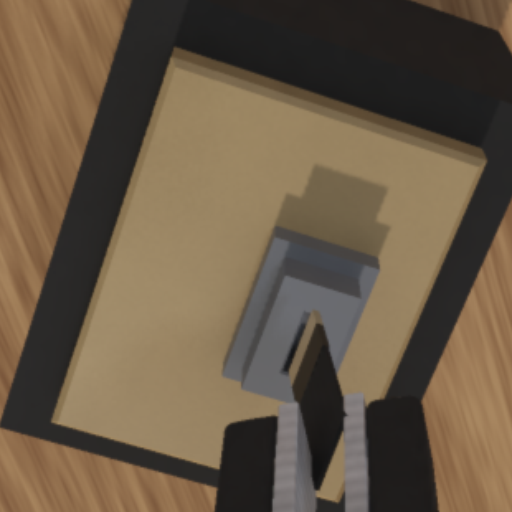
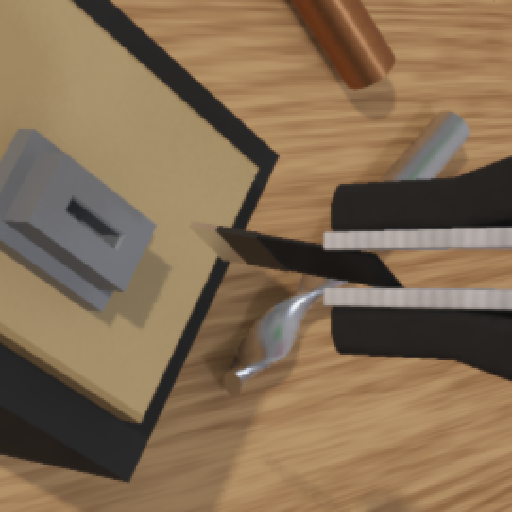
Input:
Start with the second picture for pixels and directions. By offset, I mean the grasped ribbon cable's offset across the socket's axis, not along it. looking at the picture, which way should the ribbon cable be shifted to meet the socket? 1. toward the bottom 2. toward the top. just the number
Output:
2
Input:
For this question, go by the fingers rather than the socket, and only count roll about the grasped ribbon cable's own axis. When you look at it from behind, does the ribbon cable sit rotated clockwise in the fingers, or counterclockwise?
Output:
clockwise
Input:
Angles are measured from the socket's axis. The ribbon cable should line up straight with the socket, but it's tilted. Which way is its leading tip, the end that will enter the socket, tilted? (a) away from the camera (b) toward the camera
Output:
b
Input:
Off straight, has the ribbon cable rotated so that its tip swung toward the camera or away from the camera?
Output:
Toward the camera
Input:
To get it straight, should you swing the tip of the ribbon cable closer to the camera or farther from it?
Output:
farther
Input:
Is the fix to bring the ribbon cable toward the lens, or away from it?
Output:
Toward the lens, 7.1 mm.
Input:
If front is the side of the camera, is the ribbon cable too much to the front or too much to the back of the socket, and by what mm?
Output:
Too much to the back, 7.1 mm.
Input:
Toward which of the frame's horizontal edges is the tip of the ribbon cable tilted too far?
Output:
Toward the top edge
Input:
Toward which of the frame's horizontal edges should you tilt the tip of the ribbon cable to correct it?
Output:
Toward the bottom edge
